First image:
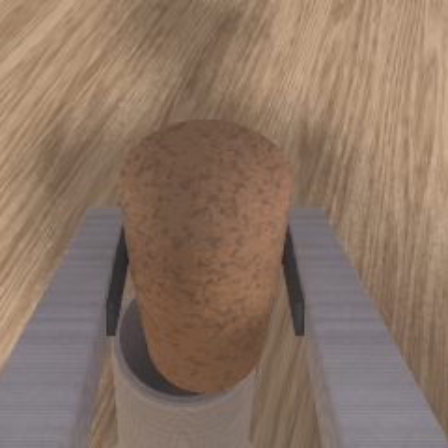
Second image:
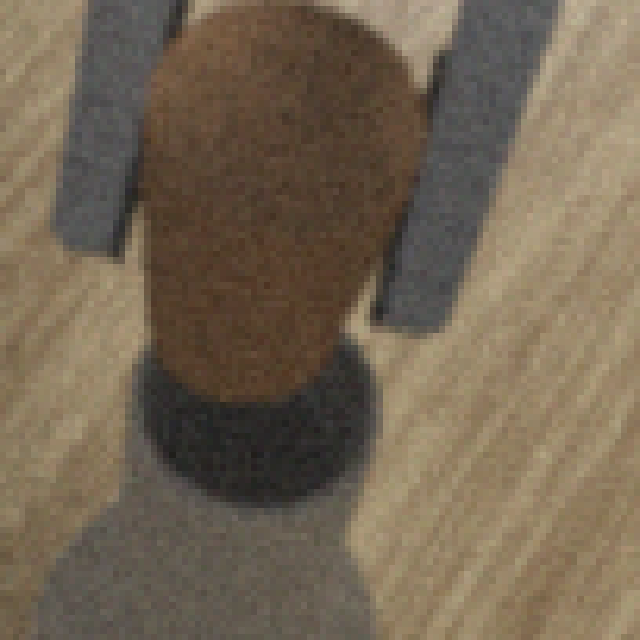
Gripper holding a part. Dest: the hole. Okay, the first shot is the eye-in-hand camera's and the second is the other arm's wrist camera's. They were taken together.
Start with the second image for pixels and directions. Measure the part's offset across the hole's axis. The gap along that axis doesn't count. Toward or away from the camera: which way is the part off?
Away from the camera
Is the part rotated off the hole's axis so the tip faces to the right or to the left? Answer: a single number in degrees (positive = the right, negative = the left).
-1.3
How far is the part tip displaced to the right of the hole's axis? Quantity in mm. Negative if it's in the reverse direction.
-2.8
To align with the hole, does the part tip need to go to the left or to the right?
right
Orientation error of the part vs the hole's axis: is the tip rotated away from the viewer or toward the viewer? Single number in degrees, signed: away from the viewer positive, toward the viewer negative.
-0.3
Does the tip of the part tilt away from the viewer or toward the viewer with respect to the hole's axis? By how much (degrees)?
toward, 0.3°
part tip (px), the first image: [205, 334]
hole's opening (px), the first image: [185, 331]
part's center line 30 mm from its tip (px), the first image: [205, 194]
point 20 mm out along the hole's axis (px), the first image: [186, 248]
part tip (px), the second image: [241, 315]
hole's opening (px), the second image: [256, 402]
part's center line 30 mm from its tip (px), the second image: [282, 135]
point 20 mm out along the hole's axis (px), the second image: [277, 299]
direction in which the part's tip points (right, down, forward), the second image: [-0.04, 0.41, 0.91]
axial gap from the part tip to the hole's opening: 6.6 mm
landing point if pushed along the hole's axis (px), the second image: [235, 349]
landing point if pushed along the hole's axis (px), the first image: [204, 360]
